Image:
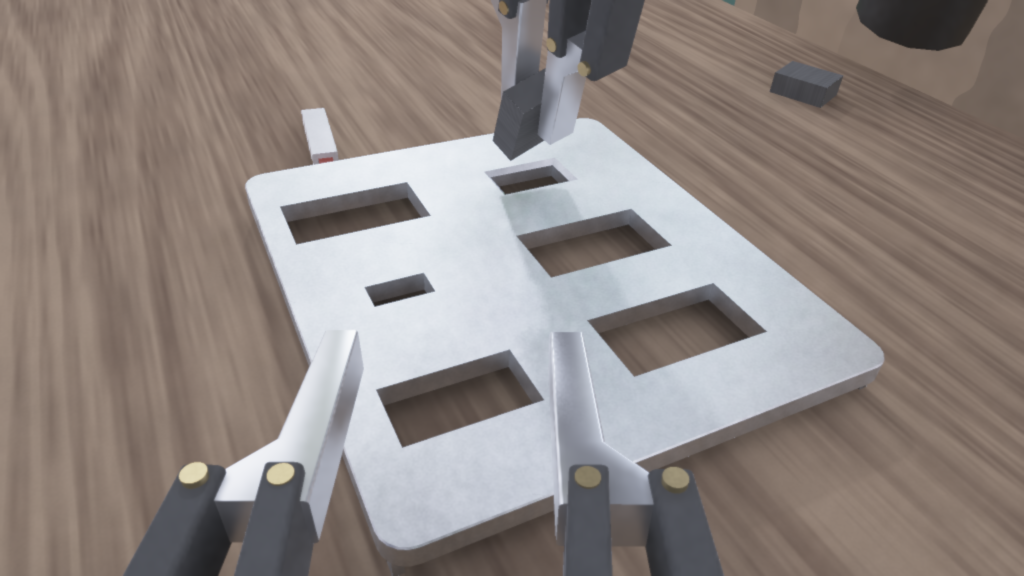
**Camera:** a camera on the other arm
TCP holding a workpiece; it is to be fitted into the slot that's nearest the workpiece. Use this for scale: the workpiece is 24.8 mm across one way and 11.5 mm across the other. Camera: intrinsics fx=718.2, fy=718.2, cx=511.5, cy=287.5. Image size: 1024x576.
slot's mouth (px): (530, 175)
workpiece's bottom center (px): (525, 136)
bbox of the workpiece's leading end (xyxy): [492, 113, 557, 161]
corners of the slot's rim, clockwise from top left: (490, 173), (553, 160), (571, 178), (506, 191)
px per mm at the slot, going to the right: 2.5
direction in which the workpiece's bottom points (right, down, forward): [-0.16, 0.41, 0.90]
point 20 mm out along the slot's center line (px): (534, 129)
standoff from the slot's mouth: 14 mm
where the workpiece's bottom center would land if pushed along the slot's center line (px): (523, 167)

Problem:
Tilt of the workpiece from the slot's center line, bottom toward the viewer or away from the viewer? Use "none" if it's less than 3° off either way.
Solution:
away

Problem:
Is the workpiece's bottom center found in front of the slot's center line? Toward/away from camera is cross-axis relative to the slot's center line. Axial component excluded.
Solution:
no

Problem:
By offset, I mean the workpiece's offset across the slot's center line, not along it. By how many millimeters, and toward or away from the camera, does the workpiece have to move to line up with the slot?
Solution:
6 mm toward the camera.

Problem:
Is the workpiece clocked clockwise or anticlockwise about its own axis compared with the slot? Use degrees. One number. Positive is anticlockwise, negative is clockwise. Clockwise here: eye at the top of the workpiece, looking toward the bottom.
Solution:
16

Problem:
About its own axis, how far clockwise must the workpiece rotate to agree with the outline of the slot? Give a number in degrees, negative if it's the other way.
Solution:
16

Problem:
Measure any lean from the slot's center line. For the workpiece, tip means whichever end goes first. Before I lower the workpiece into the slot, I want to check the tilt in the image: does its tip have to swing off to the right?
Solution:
Yes
